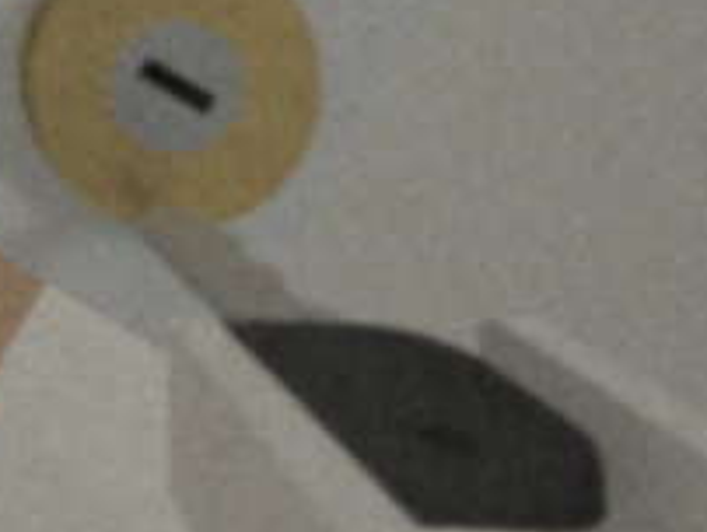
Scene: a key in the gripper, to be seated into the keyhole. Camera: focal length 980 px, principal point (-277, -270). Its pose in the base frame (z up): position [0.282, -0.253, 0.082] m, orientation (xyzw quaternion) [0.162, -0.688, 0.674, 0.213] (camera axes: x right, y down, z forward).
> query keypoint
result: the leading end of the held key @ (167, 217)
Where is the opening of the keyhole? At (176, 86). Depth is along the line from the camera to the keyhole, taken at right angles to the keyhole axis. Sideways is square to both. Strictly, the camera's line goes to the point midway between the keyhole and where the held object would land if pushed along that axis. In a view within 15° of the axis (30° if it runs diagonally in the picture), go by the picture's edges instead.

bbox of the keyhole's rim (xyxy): [135, 55, 217, 117]
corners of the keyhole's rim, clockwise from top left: (147, 55), (217, 96), (205, 117), (135, 75)
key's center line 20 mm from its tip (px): (262, 303)
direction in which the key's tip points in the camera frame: [0.06, 0.14, 0.99]
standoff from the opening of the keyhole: 2 mm
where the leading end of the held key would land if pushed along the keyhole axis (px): (159, 207)
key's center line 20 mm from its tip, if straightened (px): (278, 338)
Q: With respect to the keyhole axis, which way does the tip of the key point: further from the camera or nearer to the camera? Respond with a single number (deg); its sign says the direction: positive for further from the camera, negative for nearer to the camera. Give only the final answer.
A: 7.9
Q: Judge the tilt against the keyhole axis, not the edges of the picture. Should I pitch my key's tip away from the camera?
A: No.
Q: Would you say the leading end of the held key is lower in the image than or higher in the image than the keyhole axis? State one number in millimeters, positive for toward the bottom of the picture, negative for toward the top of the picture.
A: 10
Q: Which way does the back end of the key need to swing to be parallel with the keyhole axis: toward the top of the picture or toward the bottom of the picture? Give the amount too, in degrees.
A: 3.5 deg down
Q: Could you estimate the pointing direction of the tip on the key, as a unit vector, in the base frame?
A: [-0.19, -0.98, -0.09]
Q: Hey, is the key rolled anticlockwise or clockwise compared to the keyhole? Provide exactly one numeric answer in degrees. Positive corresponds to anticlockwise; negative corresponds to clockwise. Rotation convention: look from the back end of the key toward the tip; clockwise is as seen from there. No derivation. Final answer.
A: 30.7
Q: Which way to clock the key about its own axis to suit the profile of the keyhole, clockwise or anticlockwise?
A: clockwise
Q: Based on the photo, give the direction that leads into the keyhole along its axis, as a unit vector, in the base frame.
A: [-0.07, -1.00, 0.00]
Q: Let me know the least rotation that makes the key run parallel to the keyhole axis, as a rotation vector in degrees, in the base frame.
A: [-5, 0, 7]
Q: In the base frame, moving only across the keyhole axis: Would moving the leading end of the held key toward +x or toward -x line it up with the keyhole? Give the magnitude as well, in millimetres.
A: 5 mm +x
